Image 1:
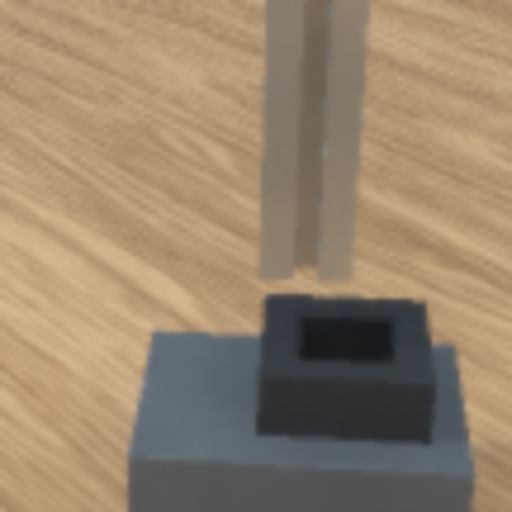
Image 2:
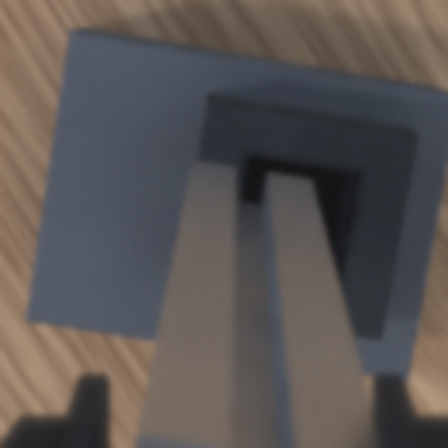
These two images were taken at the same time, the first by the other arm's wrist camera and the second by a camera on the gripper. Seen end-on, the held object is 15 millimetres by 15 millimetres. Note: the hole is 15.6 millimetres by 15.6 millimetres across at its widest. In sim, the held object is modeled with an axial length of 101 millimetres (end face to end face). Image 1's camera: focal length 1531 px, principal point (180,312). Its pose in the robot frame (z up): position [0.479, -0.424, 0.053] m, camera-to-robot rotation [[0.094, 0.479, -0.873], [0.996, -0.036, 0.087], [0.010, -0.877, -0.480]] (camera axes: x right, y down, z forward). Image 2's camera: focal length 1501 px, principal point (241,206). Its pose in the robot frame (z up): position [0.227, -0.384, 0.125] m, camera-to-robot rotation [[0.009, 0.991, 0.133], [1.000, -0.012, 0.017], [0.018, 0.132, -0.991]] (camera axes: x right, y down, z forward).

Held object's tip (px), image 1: (305,257)
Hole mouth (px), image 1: (346,335)
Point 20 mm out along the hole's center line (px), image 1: (353,228)
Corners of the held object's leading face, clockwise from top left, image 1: (261,234), (350,237), (351,282), (258,279)
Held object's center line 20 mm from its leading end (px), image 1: (310,148)
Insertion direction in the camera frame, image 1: [-0.01, 0.88, 0.48]
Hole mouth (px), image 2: (295,221)
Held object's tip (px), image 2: (241,228)
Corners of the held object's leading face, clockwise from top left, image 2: (192,160), (311,179), (290,295), (173,276)
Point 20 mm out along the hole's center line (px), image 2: (304,244)
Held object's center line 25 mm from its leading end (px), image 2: (242,275)
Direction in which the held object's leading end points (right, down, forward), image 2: [0.00, -0.19, 0.98]
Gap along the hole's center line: 14.3 mm
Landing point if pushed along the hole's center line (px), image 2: (239,212)
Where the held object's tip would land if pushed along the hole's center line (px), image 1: (301,333)

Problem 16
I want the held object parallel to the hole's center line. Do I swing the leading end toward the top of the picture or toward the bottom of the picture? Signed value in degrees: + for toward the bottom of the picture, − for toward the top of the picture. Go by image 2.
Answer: +3

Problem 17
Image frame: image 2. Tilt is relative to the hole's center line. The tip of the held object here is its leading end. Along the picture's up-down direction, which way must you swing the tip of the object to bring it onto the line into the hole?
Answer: Downward

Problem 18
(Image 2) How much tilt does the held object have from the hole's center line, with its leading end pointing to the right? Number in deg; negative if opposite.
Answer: +1

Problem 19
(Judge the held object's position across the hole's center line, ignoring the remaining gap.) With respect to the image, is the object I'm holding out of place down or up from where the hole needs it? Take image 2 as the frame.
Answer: up

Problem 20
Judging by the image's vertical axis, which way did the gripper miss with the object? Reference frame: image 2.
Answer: Up
